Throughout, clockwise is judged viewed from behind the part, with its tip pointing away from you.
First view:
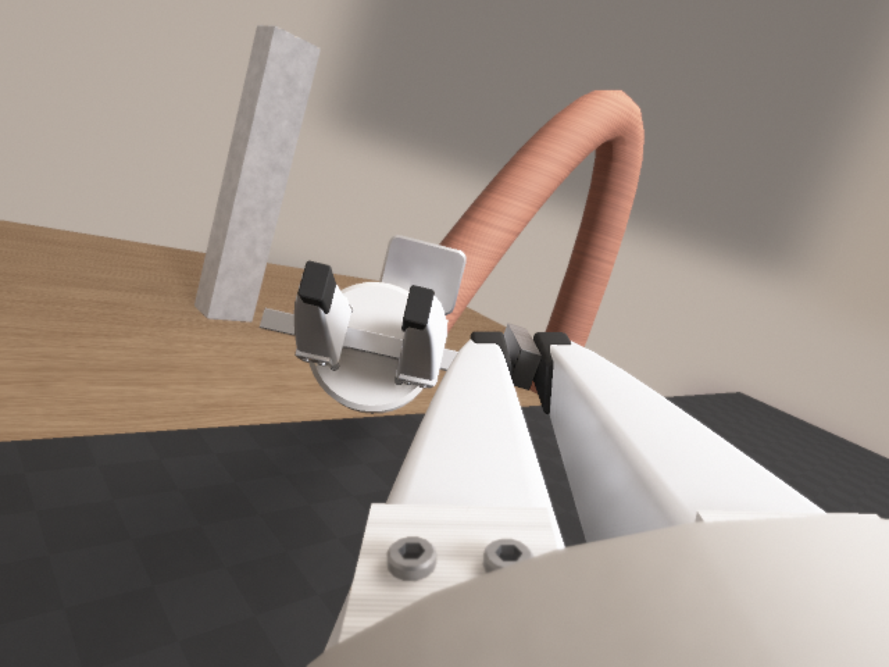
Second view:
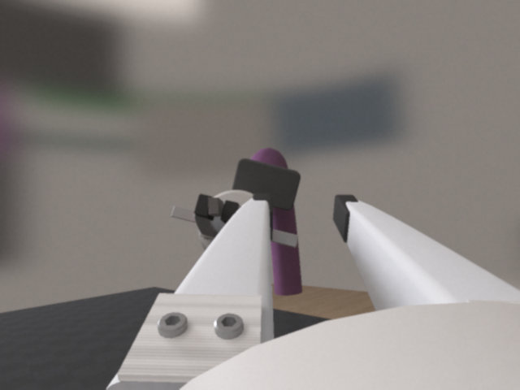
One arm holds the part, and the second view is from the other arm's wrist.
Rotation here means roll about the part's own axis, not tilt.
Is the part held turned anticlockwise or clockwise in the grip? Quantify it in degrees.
Clockwise, 18°

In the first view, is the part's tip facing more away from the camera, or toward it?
Away

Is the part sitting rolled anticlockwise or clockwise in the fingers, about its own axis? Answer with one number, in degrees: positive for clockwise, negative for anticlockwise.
18
